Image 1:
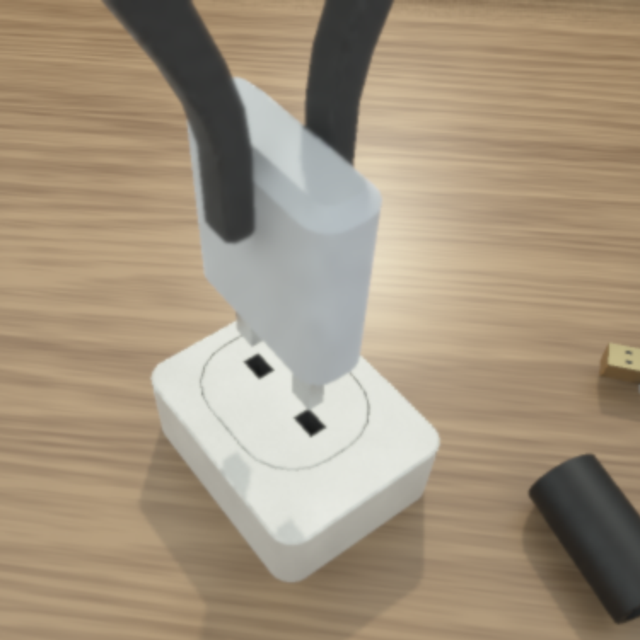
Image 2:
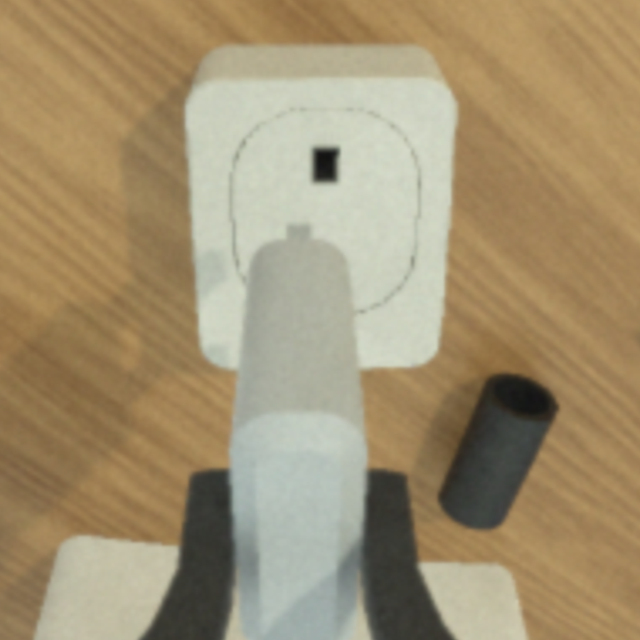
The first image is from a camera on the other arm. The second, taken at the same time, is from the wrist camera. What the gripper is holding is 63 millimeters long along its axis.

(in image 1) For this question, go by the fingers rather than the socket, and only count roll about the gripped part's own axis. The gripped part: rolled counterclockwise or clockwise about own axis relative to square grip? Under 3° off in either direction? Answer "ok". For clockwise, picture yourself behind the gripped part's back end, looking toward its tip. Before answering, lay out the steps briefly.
Across its tip, its midline runs from (271, 370) to (285, 362)
Square in the fingers, that would run from (271, 370) to (285, 362)
So it's rolled about 0°
=> ok

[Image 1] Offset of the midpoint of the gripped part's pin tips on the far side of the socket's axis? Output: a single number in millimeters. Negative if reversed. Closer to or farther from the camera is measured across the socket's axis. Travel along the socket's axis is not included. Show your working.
Image 1: tip at (278, 366), socket at (283, 393)
Image 2: tip at (298, 295), socket at (325, 217)
Let g be the gap along the axis, d the offset away from image 1's camera, and s the offset to the right in image 1
s ≈ -1.3 mm
In image 1 it looks 6.3 mm out along the axis: 0.57 g + 0.82 d = 6.3
In image 2 it looks 13.1 mm out along the axis: 0.44 g - 0.69 d + 0.58 s = 13.1
Solving: g = 20.8 mm, d = -6.8 mm
=> -6.8

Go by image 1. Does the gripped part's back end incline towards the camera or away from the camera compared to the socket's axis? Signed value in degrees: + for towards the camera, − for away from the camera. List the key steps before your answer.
If it were straight, the gripped part would be seen about 37° from end-on
It's seen about 37° from end-on
Its back end leans 37 - 37 = 0°
=> 0

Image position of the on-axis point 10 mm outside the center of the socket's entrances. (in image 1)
(283, 370)

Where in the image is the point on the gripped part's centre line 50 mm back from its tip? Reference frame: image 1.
(278, 197)

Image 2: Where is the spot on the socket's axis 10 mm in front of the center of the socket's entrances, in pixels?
(326, 242)

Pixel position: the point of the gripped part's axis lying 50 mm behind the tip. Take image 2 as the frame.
(298, 494)

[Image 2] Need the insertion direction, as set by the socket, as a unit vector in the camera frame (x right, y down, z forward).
[0.00, -0.39, 0.92]

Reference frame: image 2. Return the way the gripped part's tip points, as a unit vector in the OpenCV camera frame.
[0.00, -0.39, 0.92]

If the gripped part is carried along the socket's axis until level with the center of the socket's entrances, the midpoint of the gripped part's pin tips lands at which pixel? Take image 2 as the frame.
(298, 239)

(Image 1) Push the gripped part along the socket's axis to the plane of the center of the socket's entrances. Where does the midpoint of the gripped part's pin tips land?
(278, 415)

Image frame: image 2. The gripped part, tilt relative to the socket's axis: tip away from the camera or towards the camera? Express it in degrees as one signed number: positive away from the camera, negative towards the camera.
0
